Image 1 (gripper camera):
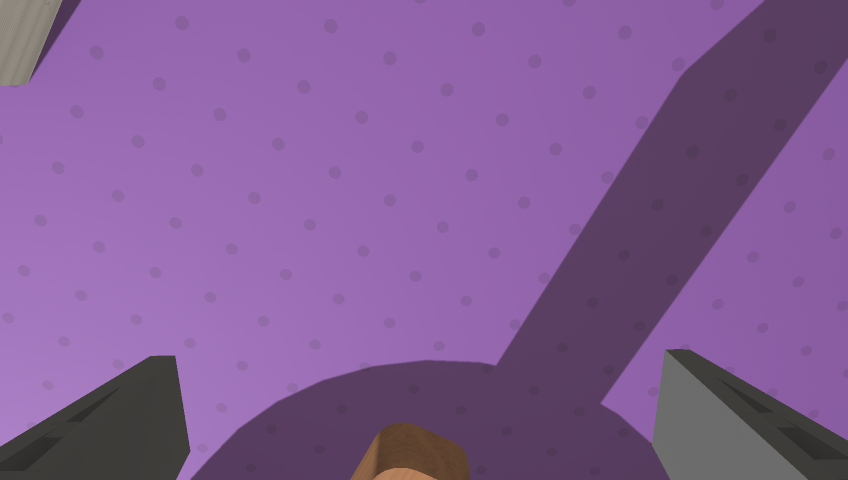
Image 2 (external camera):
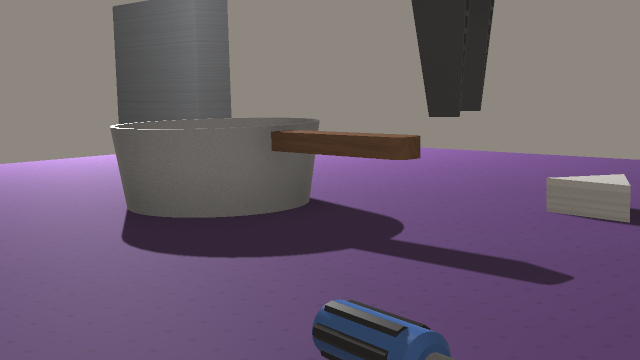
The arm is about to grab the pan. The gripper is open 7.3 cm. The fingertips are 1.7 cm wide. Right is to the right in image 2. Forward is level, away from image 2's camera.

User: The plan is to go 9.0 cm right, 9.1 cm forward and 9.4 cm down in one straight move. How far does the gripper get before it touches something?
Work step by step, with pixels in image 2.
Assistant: Path of the gripper's tip: (456, 113) to (559, 234)
Height above the table: 7.5 cm to -1.9 cm
After 12.7 cm, a finger hits the table at (549, 223).
Answer: About 12.7 cm
